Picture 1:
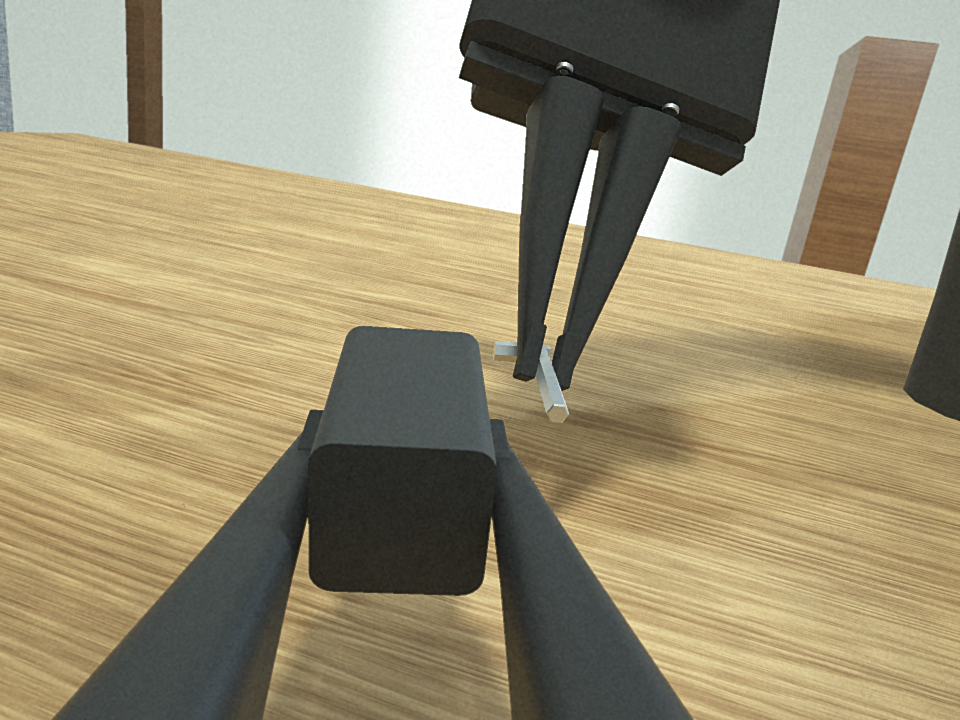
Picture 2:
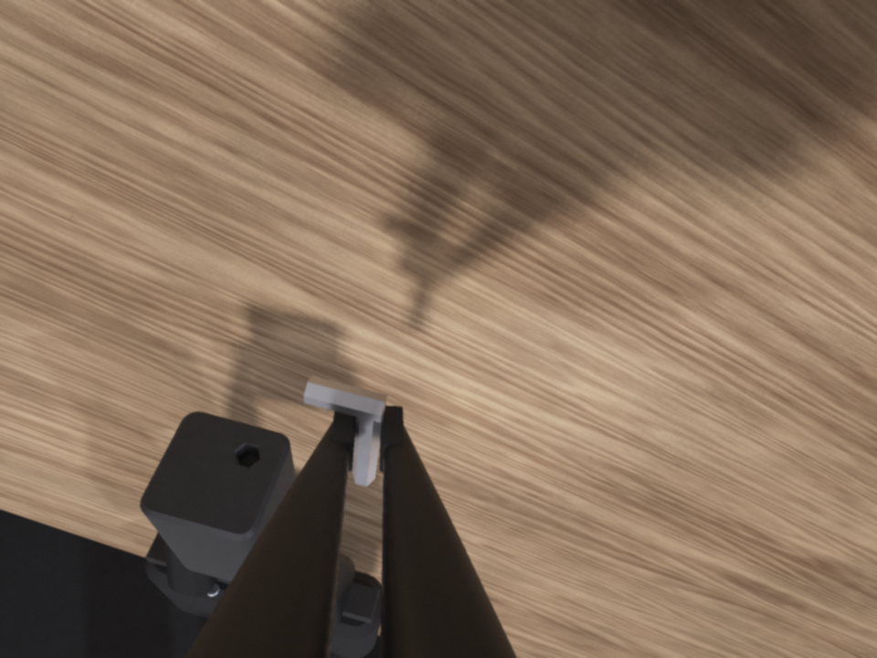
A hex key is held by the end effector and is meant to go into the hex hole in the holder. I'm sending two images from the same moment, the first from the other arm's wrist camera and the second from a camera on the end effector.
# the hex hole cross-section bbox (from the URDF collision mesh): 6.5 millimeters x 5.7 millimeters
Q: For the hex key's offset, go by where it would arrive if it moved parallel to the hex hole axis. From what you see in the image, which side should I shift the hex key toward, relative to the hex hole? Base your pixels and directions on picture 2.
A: The left
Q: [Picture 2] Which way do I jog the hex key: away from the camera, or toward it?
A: away
